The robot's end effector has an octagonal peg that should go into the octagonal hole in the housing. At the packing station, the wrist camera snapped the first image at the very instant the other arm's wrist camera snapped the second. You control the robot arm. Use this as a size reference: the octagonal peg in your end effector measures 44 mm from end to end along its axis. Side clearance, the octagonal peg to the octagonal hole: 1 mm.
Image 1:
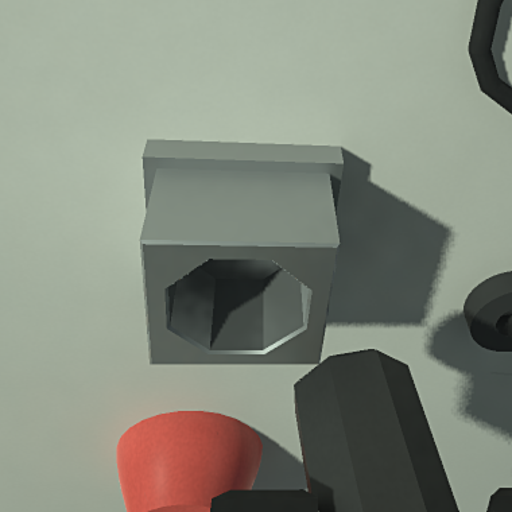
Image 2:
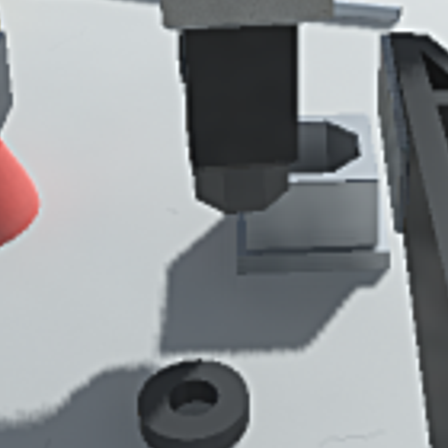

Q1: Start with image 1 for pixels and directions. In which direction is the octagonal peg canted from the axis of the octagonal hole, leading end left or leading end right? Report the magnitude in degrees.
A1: left, 6°
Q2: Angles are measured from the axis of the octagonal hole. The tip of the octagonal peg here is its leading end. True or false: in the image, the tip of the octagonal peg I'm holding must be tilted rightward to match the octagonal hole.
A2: True
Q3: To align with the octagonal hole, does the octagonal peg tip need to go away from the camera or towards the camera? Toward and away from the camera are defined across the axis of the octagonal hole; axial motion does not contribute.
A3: towards
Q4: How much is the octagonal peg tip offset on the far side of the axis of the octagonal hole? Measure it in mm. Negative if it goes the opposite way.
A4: 15.3
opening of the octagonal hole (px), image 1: [238, 309]
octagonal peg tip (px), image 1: [349, 383]
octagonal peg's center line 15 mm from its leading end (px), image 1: [376, 487]
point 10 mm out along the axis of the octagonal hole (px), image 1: [235, 374]
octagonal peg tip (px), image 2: [241, 185]
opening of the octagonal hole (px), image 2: [309, 146]
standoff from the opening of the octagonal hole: 2.7 mm
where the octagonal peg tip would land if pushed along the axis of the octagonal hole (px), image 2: [241, 197]
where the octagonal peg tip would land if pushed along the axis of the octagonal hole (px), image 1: [347, 367]
